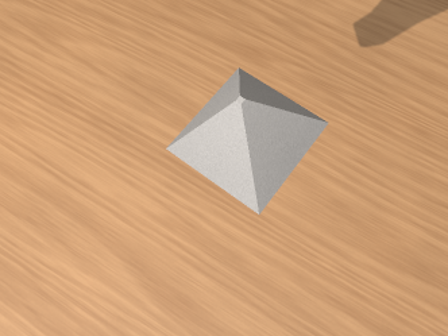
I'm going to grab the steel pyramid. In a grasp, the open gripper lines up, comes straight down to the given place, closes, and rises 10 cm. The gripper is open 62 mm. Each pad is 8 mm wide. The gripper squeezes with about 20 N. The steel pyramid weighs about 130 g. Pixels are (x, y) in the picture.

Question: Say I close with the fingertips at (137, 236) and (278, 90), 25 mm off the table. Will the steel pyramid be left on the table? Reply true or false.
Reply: true
